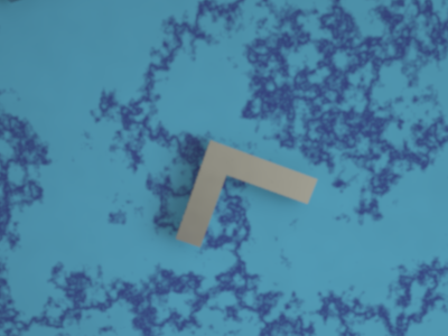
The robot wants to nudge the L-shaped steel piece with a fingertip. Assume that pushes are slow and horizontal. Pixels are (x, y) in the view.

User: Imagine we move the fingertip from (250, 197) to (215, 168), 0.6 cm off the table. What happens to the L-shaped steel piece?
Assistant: It slides along with almost no turn.
